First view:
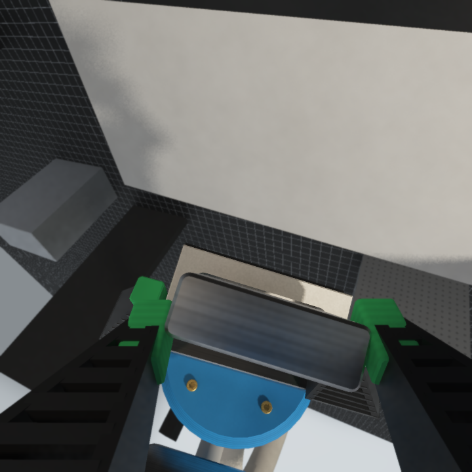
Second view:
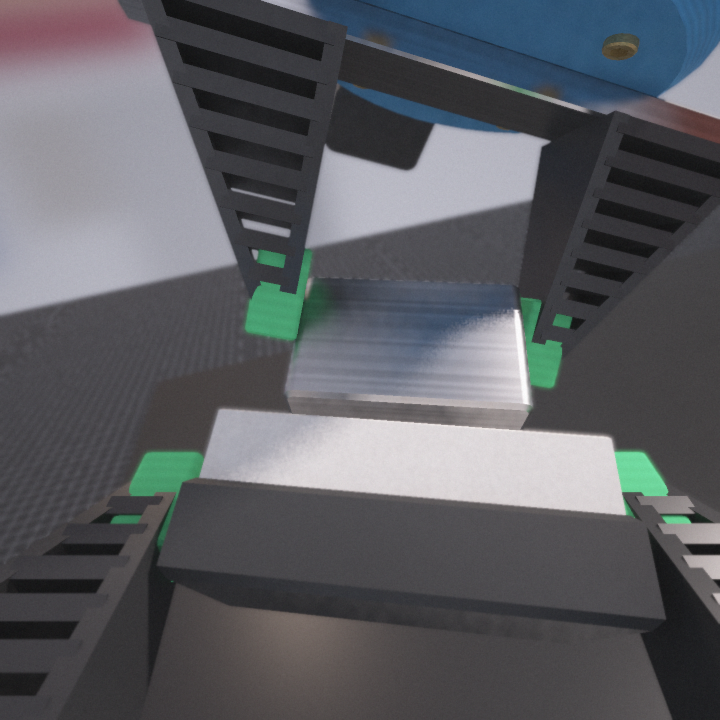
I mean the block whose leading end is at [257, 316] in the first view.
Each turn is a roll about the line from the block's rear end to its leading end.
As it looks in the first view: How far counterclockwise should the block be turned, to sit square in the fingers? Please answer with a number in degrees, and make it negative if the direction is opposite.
17

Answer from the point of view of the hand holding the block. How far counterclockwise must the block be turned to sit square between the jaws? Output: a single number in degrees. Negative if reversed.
17

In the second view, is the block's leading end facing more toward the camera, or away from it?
Toward

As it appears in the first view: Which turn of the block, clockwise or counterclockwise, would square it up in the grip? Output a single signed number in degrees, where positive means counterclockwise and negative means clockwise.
17
